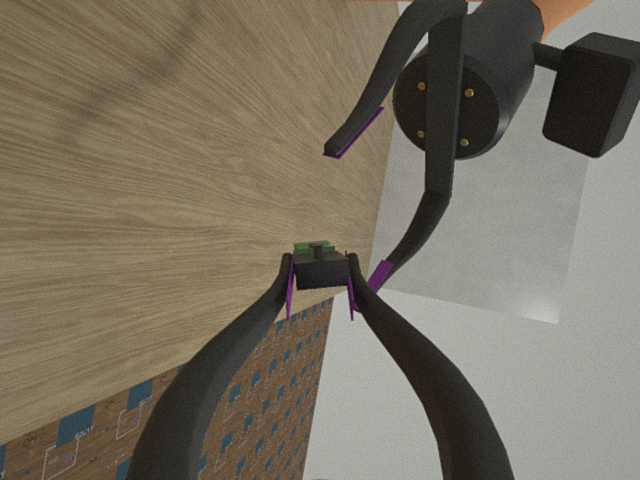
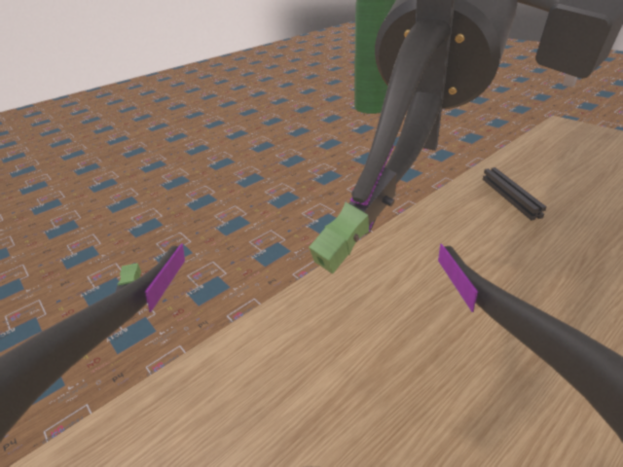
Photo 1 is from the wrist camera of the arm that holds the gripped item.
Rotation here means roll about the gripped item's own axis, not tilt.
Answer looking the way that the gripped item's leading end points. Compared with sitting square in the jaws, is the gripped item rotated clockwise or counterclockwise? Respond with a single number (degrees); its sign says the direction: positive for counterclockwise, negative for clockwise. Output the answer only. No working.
5
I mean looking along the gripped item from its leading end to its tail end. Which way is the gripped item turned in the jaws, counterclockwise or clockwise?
clockwise
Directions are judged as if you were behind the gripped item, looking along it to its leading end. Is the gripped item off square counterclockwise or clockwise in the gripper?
counterclockwise
